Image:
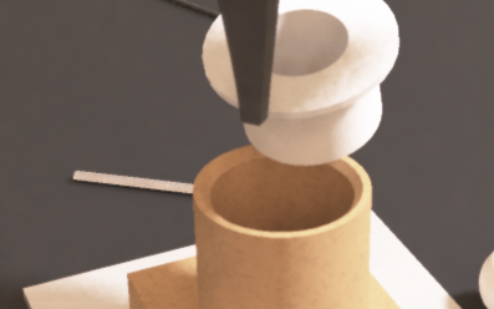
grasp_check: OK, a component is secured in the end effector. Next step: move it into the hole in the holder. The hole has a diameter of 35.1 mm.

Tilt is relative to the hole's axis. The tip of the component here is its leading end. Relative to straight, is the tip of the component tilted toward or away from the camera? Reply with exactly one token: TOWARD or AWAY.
AWAY
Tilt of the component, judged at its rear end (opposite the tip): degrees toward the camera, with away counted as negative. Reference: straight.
16°
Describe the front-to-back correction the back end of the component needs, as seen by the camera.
Leaning away from the camera
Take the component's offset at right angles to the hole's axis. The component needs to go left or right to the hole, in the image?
Left
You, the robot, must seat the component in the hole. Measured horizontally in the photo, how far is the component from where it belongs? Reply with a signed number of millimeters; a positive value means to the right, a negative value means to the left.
+7.5 mm
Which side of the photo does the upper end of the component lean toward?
The left.
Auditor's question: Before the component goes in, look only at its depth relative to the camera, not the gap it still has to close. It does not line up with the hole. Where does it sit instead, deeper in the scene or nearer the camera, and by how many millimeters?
Deeper in the scene, 15.6 mm
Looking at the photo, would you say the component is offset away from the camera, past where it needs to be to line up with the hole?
Yes
